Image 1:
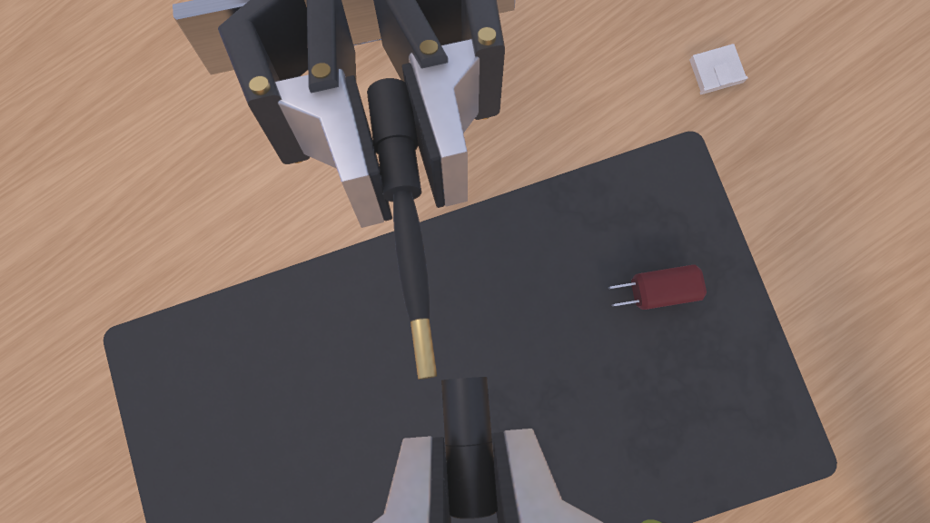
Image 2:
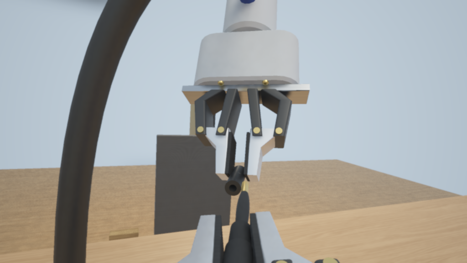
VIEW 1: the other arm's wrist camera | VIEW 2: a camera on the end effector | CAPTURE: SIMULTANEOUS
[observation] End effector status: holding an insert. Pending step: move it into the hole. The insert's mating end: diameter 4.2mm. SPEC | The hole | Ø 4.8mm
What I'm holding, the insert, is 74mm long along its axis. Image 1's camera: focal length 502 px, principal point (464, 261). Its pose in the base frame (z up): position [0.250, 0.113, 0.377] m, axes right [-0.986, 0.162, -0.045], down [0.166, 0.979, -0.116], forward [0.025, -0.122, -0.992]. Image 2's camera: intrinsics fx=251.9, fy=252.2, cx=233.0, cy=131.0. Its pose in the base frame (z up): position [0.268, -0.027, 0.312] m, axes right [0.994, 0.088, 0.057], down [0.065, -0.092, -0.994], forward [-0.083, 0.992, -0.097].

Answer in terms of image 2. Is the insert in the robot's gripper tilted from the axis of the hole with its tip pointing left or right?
Left
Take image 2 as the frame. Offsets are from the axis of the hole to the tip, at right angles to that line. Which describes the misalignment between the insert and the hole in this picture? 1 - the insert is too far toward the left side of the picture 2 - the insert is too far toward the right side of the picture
2
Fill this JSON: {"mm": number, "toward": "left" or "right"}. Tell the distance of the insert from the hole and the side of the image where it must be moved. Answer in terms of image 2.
{"mm": 6.3, "toward": "left"}
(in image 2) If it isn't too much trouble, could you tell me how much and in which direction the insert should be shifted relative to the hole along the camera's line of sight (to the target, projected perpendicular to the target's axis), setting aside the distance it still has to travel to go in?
6.0 mm away from the camera
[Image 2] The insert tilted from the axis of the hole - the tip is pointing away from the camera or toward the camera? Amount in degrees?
Toward, 1°
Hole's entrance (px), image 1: (464, 378)
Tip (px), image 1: (427, 377)
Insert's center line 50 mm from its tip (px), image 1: (399, 173)
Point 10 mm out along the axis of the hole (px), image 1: (461, 334)
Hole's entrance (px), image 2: (232, 188)
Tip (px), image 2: (245, 184)
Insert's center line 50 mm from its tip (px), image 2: (240, 238)
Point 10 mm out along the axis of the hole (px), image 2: (229, 195)
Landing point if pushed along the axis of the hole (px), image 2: (245, 183)
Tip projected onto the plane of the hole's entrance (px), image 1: (427, 380)
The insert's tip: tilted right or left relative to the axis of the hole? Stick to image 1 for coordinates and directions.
Right
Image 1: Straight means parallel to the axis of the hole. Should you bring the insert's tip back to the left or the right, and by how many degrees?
The left, 5°
